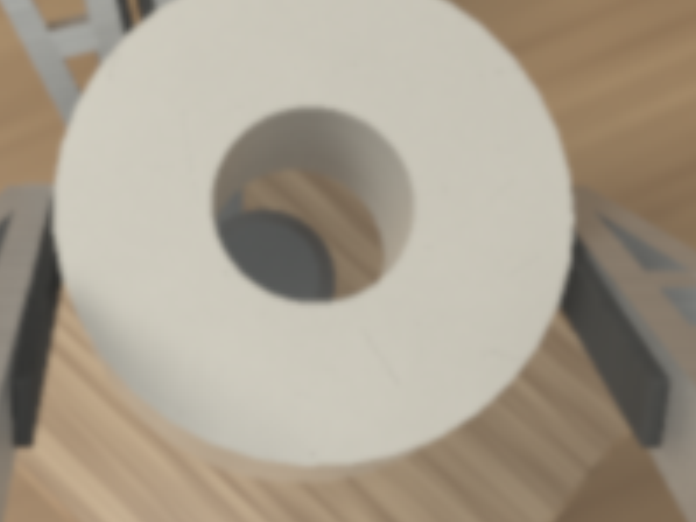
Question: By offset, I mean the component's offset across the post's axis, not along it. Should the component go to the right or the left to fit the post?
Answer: It should go to the left.

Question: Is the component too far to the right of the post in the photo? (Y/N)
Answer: Y
